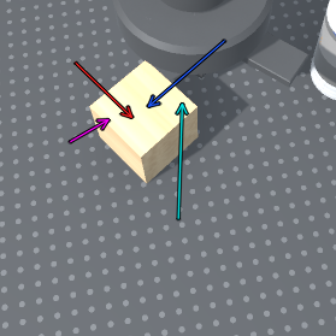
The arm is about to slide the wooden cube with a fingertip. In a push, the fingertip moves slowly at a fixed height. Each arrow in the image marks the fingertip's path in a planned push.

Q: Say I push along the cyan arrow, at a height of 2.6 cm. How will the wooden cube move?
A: It slides, and turns counterclockwise by about 35° (seen from above).
